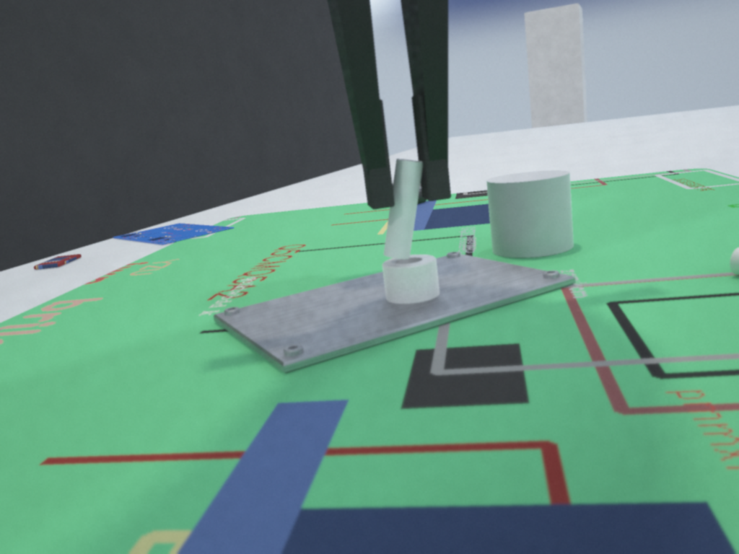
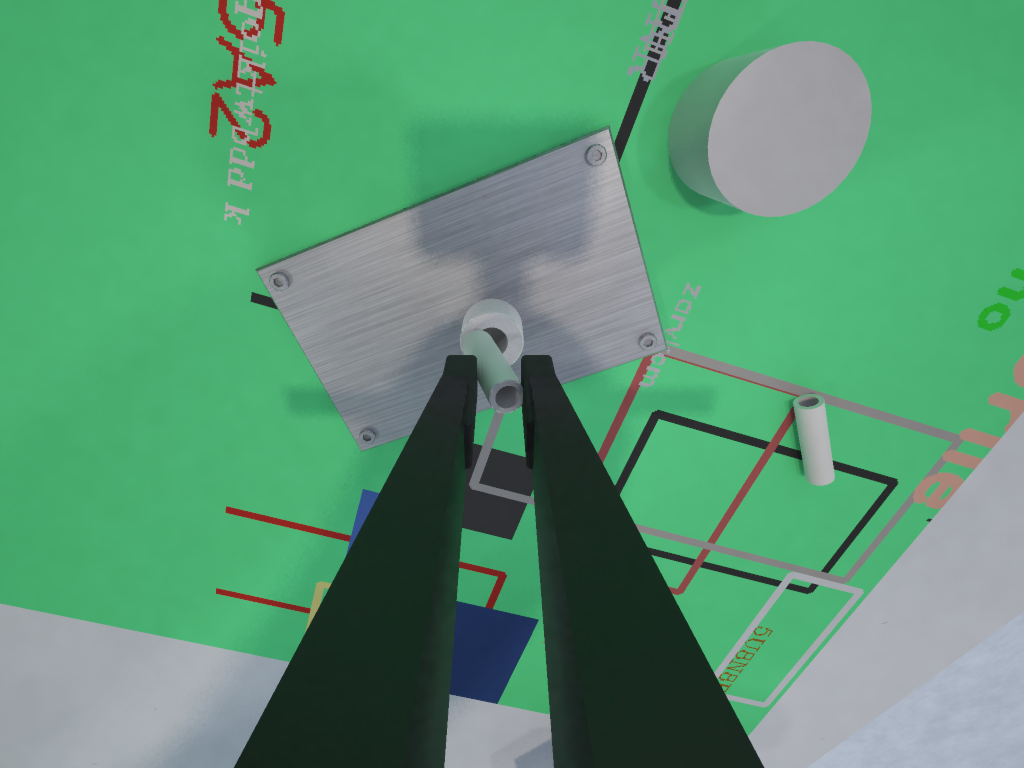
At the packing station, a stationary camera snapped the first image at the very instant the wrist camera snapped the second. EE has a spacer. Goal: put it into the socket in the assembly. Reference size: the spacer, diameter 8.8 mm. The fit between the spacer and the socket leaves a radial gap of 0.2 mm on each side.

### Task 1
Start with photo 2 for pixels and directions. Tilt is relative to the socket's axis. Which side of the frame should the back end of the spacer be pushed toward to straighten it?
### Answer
Left

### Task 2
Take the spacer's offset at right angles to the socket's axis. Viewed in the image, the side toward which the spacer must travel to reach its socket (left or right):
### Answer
Right
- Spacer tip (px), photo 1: (396, 256)
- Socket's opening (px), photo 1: (408, 260)
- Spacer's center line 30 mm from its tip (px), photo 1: (409, 165)
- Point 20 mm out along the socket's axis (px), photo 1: (402, 201)
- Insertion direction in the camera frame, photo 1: [0.12, 0.96, 0.23]
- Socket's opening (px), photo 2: (491, 342)
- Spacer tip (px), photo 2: (477, 344)
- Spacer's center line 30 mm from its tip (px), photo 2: (505, 393)
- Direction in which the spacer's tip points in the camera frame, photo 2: [-0.25, -0.44, 0.86]
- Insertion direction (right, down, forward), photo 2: [0.00, -0.44, 0.90]
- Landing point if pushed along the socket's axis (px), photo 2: (477, 342)
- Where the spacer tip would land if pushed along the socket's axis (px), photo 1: (397, 262)

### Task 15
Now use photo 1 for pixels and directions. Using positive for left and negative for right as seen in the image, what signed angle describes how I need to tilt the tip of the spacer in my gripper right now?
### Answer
-14°

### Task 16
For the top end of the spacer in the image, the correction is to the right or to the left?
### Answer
left

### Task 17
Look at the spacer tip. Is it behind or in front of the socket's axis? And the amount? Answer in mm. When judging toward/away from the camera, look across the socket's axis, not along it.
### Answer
In front, 0.5 mm

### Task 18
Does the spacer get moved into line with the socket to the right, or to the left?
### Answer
right
